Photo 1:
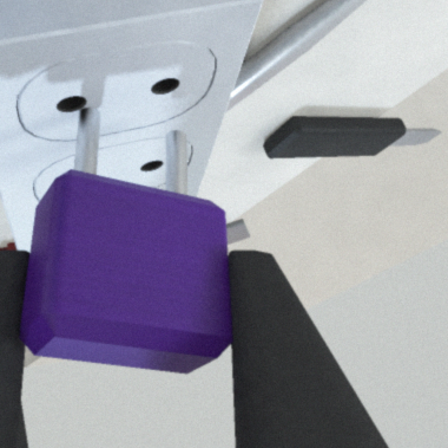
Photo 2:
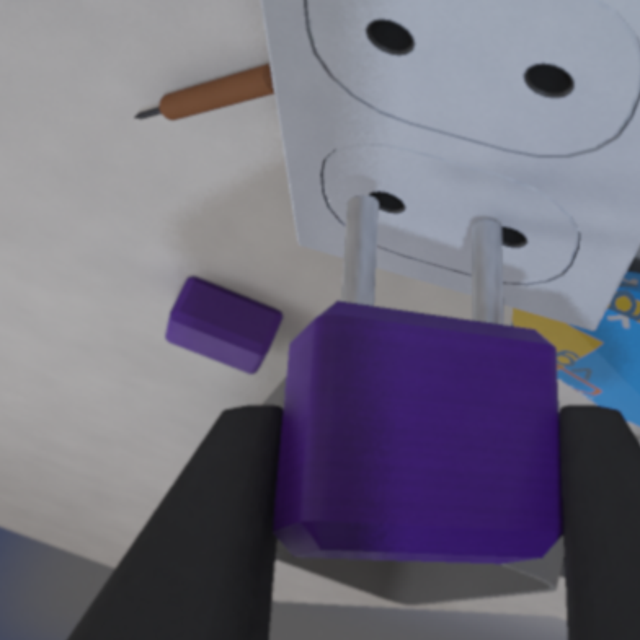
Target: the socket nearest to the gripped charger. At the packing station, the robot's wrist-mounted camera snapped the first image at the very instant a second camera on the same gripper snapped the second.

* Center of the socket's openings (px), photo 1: [119, 95]
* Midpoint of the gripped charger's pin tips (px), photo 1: [134, 123]
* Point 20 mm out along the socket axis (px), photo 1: [144, 186]
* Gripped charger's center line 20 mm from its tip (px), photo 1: [131, 212]
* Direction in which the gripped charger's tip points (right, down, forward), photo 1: [0.00, -0.81, 0.59]
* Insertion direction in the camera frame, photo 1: [-0.27, -0.84, 0.48]
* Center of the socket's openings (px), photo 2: [447, 219]
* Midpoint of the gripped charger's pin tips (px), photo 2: [426, 212]
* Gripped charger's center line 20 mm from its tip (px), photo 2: [423, 348]
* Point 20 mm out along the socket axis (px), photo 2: [406, 338]
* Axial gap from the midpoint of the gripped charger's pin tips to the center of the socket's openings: 3.4 mm
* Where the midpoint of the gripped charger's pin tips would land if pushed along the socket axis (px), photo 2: [433, 192]
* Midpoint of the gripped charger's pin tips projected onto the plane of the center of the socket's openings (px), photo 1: [130, 109]

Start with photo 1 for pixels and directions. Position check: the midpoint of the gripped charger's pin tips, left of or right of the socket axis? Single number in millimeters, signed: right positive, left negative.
1.3

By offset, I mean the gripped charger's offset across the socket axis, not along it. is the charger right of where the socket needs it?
yes

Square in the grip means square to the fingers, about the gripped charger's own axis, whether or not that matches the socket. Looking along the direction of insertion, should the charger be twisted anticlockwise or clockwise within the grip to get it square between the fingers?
anticlockwise

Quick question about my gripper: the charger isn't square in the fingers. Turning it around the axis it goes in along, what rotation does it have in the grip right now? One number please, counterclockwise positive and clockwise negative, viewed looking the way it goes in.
-25°

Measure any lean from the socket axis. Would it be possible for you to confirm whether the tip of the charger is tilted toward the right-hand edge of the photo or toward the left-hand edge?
It is tilted toward the right-hand edge.

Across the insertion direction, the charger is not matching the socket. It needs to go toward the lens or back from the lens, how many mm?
Toward the lens, 6.9 mm.

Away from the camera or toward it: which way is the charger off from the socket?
away

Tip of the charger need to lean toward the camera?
Yes

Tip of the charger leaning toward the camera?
No

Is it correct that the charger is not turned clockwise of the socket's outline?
No

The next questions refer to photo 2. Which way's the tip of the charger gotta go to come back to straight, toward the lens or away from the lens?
Away

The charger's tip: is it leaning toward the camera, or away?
toward
